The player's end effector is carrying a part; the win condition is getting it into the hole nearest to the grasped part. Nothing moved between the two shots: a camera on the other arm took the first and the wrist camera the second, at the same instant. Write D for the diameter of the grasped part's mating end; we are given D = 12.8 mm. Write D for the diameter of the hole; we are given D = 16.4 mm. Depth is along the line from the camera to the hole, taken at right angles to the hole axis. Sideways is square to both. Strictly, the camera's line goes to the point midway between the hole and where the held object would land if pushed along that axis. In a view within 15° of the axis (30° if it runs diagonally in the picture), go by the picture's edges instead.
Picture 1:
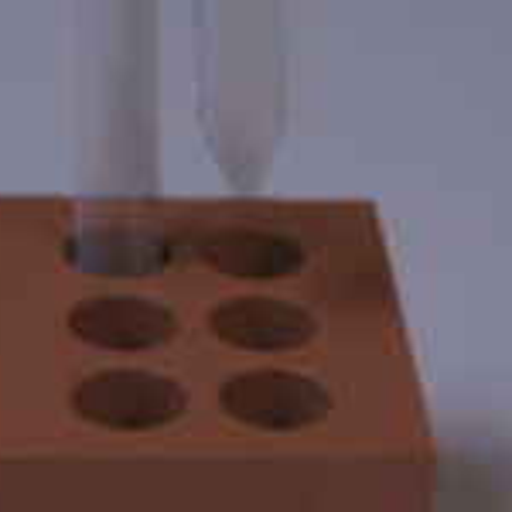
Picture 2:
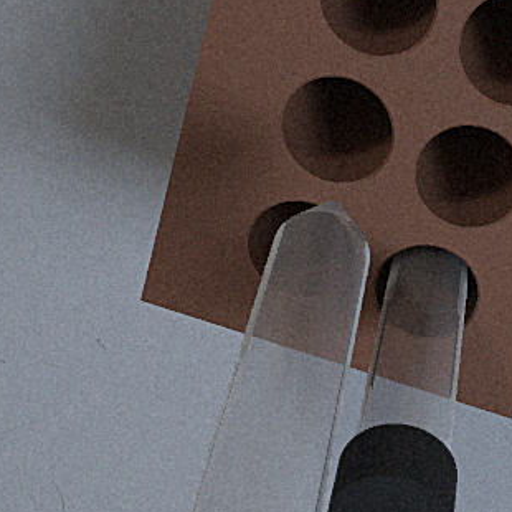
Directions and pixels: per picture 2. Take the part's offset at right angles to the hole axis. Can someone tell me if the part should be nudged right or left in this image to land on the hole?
It should be nudged left.

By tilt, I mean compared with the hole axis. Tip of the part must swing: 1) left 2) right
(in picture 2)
2

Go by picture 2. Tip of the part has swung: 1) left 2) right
1

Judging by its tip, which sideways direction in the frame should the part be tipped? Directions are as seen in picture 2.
Right

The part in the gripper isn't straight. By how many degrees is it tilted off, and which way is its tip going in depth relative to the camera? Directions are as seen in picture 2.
4.7°, tip toward the camera

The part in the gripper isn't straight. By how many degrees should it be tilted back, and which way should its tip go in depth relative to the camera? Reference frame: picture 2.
4.7°, tip away from the camera

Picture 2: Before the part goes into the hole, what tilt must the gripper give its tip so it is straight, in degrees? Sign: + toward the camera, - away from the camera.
-4.7°

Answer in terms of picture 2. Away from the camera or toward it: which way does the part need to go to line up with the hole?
toward
